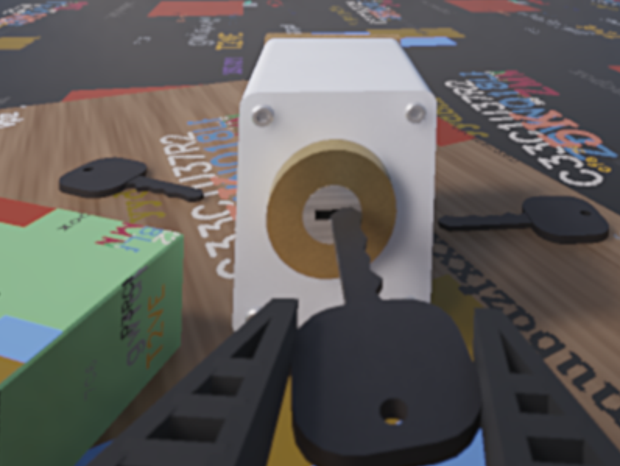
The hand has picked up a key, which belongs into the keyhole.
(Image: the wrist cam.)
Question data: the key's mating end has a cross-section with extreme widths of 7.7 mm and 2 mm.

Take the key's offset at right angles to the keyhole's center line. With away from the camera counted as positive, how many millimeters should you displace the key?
2 mm
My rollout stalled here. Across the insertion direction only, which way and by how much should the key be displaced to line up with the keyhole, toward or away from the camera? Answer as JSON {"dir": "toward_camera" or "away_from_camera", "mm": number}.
{"dir": "away_from_camera", "mm": 2}
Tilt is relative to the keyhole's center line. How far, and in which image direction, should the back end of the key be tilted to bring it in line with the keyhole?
4° to the left
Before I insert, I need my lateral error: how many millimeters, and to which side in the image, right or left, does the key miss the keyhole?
3 mm, right
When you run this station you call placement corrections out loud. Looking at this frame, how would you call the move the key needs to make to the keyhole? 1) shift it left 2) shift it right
1
